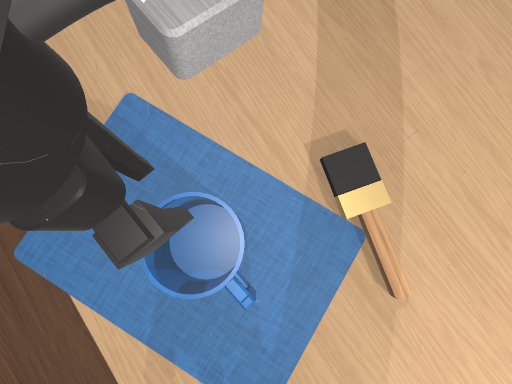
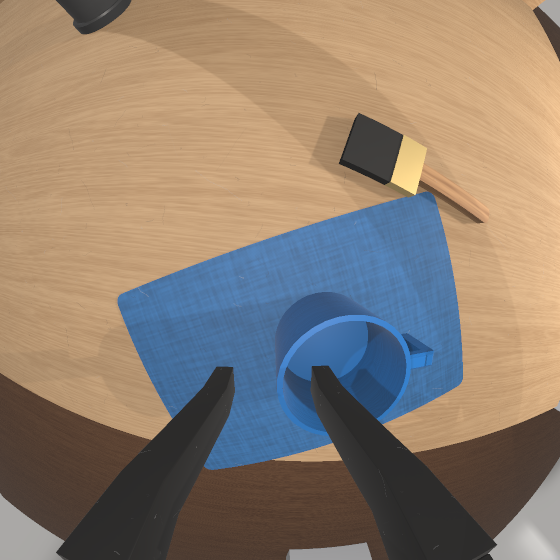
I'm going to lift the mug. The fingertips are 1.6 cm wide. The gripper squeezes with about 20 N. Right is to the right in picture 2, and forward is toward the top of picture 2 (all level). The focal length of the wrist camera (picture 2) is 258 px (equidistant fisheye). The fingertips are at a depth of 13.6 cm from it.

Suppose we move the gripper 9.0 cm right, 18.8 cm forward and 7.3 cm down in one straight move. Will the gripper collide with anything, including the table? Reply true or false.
true

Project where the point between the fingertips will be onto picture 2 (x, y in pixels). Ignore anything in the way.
(373, 121)

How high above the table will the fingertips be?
0.9 cm
